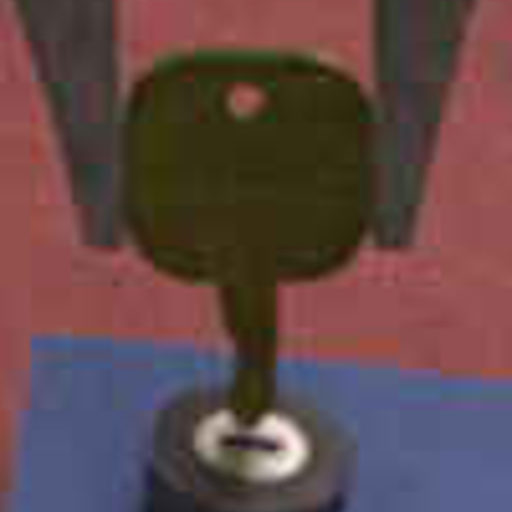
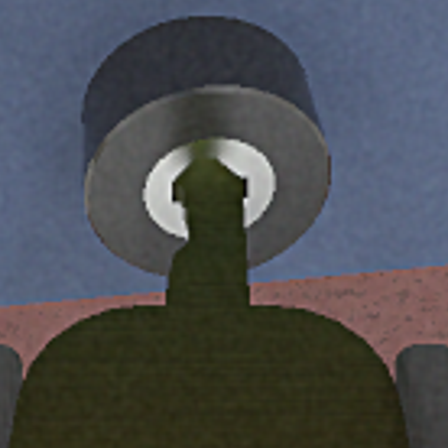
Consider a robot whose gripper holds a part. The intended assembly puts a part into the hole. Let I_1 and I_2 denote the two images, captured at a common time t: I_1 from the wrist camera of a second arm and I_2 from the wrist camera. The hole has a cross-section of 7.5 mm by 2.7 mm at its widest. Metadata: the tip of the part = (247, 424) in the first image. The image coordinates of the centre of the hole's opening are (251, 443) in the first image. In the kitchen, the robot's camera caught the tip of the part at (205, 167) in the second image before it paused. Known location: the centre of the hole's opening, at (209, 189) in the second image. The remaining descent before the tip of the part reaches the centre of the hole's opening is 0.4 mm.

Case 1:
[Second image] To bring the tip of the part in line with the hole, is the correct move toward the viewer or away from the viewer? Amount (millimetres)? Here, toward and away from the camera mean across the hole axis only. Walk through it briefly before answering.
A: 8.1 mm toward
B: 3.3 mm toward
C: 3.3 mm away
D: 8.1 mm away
The second image: leading end at (205, 167), hole at (209, 189)
The first image: leading end at (247, 424), hole at (251, 443)
Let g be the gap along the axis, d the offset away from the second image's camera, and s the offset to the right in the second image
s ≈ 0.0 mm
In the second image it looks -2.0 mm out along the axis: 0.71 g + 0.7 d = -2.0
In the first image it looks 2.3 mm out along the axis: 0.79 g - 0.6 d + 0.14 s = 2.3
Solving: g = 0.4 mm, d = -3.3 mm
So: C

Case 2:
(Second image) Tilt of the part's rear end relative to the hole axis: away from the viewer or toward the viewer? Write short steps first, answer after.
Leading end at (205, 167)
20 mm back along its center line: (207, 330)
If it were straight, that would be at (236, 353)
The difference has a component of 25.4 px toward the viewer
At about 8.94 px/mm, that's 25.4 / 8.94 = 2.8 mm
Its rear end leans asin(2.8 / 20) = 8° that way, so its leading end points away from the viewer
So: Toward

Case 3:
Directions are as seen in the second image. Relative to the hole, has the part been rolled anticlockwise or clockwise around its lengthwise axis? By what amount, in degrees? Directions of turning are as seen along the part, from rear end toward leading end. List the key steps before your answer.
Across its leading end, its midline runs from (195, 167) to (216, 167)
Matched to the hole, that would run from (195, 167) to (216, 167)
So it's rolled about 0°
So: 0°

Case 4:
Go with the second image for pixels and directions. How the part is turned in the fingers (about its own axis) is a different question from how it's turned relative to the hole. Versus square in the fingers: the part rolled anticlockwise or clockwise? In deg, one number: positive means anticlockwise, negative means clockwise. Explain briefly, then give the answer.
Across its leading end, its midline runs from (195, 167) to (216, 167)
Square in the fingers, that would run from (195, 167) to (216, 167)
So it's rolled about 0°
So: 0

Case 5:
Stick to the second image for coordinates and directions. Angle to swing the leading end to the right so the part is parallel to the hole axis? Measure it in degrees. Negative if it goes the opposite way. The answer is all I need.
-6

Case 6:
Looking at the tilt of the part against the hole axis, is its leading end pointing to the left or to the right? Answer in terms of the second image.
Right
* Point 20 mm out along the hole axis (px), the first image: (273, 303)
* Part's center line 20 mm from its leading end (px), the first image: (248, 271)
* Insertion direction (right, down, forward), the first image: [-0.02, 0.72, 0.69]
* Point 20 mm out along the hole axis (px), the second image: (240, 377)
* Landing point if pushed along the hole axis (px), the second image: (205, 164)
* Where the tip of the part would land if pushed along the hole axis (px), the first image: (247, 426)

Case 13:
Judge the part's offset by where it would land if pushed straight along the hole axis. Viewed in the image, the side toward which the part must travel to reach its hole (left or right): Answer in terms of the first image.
Right
